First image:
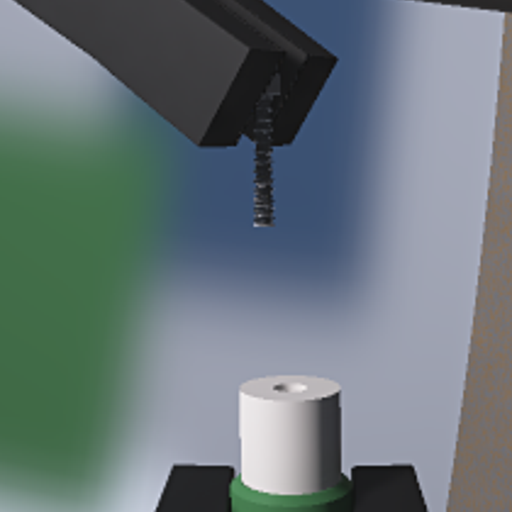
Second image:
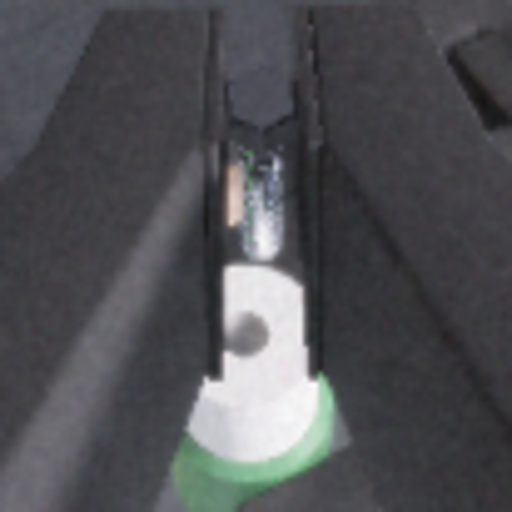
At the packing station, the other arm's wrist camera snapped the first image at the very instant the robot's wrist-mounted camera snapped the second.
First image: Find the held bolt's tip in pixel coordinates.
[264, 225]
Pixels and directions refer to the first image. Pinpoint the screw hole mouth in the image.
[290, 387]
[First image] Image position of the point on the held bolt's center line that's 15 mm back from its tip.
[262, 114]
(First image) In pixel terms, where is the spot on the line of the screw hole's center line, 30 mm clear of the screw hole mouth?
[287, 169]
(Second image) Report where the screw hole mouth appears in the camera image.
[245, 334]
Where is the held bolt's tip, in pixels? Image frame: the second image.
[261, 243]
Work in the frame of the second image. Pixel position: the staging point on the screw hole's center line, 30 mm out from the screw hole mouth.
[238, 162]
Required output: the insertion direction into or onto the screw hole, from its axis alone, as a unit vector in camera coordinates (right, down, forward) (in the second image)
[0.02, 0.58, 0.81]
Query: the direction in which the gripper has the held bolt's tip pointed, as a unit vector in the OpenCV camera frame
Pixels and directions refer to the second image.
[0.02, 0.58, 0.81]
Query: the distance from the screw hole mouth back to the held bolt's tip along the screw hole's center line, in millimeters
22.5 mm
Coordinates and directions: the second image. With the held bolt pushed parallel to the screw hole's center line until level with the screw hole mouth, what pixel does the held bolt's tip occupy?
[263, 363]
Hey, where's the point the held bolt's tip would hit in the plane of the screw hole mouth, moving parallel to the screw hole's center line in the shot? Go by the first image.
[266, 387]
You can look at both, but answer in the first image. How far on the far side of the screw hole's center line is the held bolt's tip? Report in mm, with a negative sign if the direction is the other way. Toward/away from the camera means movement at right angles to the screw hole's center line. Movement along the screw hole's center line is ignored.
0.3
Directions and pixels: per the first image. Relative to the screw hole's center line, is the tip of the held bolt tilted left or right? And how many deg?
0 deg
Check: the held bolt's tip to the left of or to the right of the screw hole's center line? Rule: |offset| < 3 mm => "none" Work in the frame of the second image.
none
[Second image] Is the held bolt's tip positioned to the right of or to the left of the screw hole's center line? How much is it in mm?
Right, 1.5 mm
